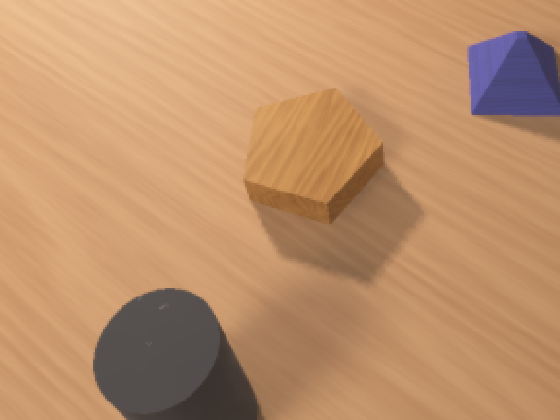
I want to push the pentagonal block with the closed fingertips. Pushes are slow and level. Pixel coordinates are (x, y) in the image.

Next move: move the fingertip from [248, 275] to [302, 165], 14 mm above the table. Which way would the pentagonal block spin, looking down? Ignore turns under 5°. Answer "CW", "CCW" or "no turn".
no turn
